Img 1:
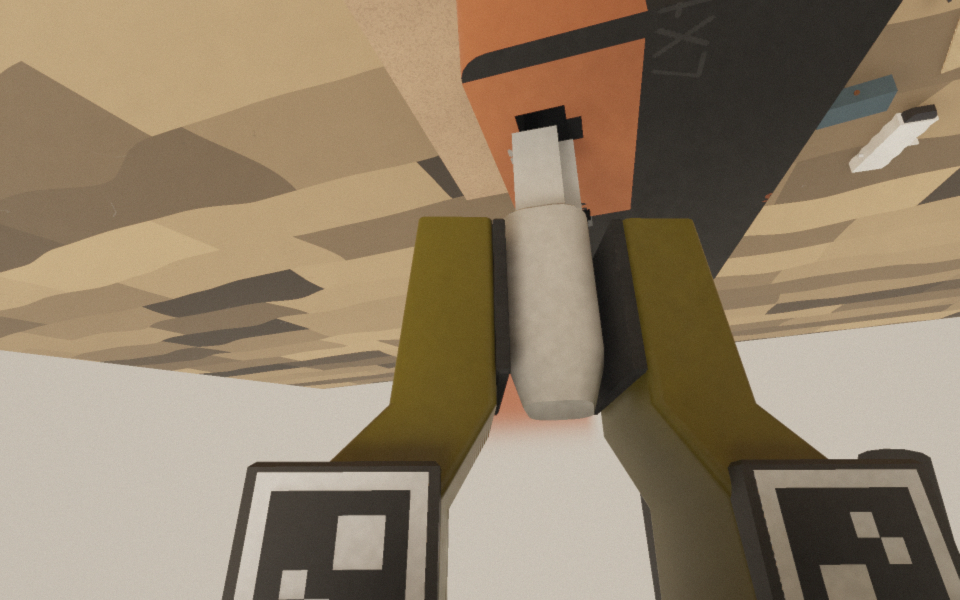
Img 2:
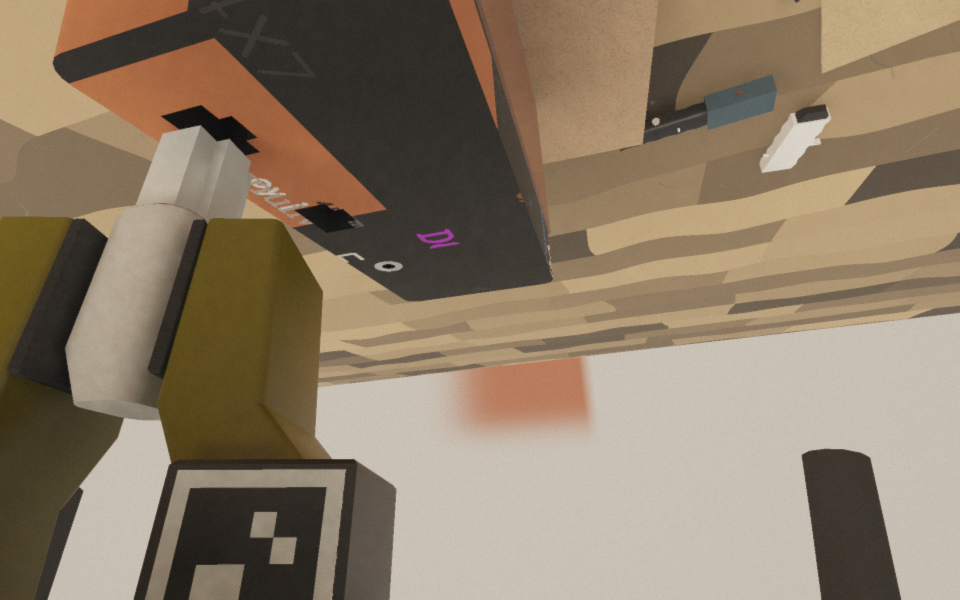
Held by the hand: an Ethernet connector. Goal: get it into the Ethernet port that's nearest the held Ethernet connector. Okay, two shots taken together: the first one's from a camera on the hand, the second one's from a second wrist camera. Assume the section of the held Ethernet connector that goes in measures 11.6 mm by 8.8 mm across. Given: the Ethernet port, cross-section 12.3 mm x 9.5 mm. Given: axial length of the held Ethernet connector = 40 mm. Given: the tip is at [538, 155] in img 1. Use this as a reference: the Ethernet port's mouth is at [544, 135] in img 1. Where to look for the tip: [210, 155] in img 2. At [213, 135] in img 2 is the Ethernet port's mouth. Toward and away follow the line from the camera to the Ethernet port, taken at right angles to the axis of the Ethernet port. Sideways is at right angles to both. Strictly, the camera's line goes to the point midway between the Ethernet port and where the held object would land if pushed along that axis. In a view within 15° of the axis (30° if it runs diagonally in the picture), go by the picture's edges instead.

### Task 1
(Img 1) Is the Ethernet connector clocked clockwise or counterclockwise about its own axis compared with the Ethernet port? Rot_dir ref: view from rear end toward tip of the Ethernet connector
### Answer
Clockwise

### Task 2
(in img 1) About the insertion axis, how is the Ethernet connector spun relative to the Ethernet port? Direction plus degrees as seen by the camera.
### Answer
CW 2.2°

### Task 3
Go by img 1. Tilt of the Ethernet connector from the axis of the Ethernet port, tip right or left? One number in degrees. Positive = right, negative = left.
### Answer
1.1

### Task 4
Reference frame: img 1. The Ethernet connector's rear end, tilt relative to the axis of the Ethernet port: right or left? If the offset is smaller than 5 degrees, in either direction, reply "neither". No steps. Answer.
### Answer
neither

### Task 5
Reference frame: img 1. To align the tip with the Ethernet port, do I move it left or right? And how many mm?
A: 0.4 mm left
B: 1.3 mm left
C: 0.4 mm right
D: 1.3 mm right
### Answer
D

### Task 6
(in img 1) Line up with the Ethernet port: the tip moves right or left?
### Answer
Right

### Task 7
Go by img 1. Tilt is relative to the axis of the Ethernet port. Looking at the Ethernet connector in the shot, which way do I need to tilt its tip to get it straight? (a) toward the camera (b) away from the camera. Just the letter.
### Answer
a

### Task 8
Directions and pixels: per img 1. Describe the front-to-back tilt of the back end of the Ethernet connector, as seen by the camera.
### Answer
Leaning toward the camera

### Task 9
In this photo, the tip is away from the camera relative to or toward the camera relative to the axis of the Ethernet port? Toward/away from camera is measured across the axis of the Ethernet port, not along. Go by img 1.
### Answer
Away

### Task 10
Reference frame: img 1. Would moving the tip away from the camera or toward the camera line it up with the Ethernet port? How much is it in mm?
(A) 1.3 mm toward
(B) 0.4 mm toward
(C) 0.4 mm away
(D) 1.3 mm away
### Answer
A
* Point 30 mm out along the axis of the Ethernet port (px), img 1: [566, 320]
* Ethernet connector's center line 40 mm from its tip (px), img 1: [559, 407]
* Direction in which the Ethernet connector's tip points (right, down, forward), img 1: [-0.01, -0.90, 0.44]
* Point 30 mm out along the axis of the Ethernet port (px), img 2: [192, 320]
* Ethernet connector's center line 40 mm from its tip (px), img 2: [131, 407]
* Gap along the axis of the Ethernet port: 2.6 mm
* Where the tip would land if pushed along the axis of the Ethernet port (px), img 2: [212, 141]
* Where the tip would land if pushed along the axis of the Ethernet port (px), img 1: [536, 141]

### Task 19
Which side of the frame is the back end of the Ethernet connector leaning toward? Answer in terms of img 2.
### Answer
Left

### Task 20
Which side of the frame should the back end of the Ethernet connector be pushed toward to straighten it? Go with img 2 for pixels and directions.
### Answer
Right
